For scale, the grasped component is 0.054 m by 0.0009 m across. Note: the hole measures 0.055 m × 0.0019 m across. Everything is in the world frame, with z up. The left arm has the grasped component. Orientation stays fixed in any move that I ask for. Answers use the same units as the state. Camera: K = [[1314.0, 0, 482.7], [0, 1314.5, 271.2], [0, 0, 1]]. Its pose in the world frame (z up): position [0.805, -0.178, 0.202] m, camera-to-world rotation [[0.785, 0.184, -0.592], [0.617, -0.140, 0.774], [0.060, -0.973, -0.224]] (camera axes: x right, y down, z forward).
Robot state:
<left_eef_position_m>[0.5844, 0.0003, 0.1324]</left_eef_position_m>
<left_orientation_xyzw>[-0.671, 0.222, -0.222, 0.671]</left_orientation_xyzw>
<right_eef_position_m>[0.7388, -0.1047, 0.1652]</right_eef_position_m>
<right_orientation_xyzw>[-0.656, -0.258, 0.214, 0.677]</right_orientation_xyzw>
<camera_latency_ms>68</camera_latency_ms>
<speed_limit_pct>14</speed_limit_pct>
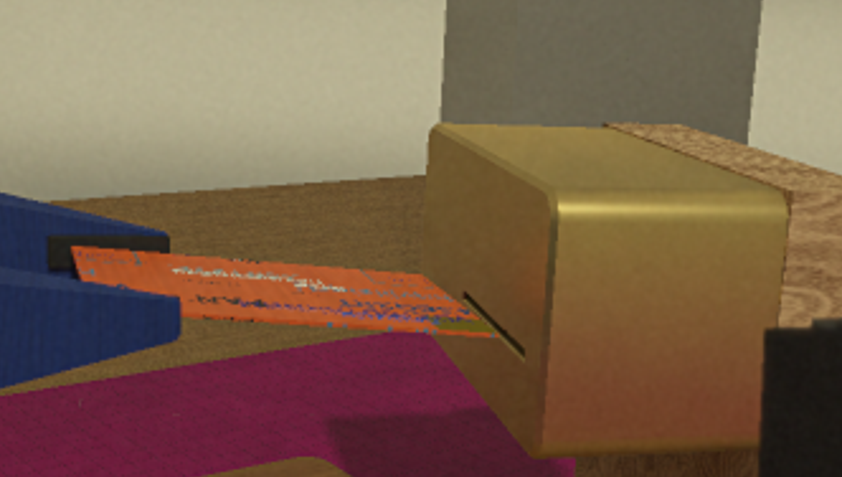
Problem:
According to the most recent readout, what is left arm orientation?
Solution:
[-0.671, 0.222, -0.222, 0.671]

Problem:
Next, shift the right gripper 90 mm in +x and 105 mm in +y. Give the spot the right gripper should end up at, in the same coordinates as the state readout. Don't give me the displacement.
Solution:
[0.8288, 0.0003, 0.1652]
